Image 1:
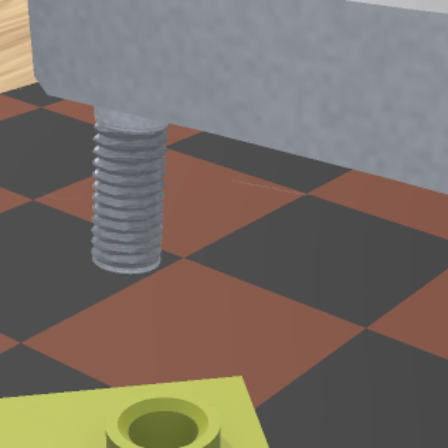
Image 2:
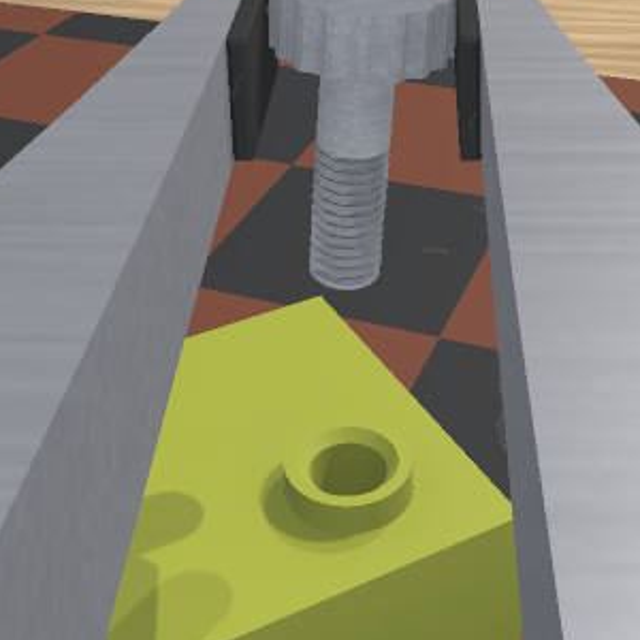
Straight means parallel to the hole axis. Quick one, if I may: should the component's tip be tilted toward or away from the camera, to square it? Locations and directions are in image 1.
Away
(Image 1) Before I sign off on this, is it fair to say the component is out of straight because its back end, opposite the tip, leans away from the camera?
Yes
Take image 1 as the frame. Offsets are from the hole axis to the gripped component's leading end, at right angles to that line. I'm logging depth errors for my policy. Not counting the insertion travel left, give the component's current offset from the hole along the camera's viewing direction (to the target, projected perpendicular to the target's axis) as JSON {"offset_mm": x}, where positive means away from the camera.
{"offset_mm": 1.7}
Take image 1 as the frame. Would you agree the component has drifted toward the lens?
No
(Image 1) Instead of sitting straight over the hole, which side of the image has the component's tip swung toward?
Left
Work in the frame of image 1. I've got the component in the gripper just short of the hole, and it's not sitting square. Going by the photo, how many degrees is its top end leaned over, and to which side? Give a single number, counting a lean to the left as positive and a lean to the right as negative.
-4.2°
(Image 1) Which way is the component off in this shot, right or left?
It's off to the left.
